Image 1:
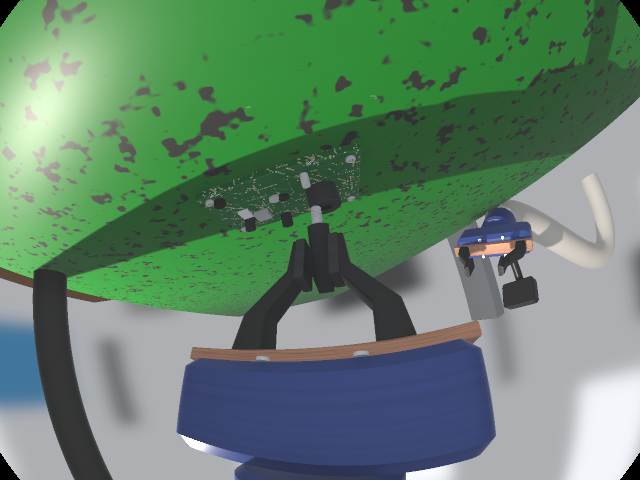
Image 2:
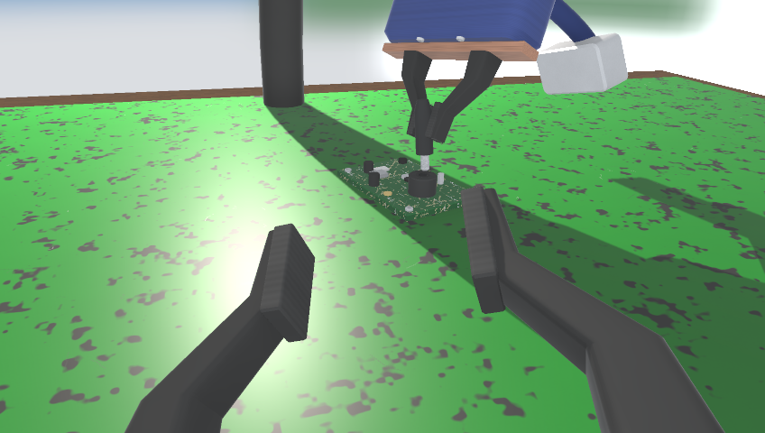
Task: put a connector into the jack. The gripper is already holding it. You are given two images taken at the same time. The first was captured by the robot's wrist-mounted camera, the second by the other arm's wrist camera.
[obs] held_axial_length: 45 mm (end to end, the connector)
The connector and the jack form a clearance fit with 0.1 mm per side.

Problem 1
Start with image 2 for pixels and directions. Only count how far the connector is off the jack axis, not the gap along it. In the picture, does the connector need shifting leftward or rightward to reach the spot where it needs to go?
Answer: It needs shifting leftward.
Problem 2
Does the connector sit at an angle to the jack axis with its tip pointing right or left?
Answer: right
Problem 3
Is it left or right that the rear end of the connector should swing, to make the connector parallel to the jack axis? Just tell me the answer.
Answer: right
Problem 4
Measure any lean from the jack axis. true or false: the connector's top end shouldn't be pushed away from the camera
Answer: true
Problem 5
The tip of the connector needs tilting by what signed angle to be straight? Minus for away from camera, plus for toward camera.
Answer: -5°
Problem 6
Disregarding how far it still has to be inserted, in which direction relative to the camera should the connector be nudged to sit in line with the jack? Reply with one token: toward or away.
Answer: toward
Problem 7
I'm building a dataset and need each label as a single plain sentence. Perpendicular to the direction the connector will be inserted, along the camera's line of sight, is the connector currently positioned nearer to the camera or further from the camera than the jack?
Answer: It is positioned further from the camera.
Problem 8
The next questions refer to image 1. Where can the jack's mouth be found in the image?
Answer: (326, 207)
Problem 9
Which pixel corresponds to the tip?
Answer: (315, 206)
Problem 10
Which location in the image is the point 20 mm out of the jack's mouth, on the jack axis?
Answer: (335, 241)
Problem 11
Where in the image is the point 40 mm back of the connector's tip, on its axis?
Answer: (325, 282)
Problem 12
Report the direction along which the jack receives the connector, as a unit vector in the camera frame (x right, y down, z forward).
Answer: [-0.24, -0.93, 0.28]
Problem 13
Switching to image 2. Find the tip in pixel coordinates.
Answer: (425, 170)
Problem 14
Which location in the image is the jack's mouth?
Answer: (422, 174)
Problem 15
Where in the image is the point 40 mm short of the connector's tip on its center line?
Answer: (422, 107)
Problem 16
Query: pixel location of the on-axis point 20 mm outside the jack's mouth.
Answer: (424, 144)
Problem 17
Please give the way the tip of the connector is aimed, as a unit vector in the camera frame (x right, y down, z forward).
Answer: [0.06, 0.93, 0.35]
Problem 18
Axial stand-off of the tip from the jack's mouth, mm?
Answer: 0.4 mm
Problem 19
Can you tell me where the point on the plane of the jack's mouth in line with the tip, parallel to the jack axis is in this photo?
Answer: (425, 170)
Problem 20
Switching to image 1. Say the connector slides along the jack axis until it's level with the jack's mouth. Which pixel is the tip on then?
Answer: (315, 206)
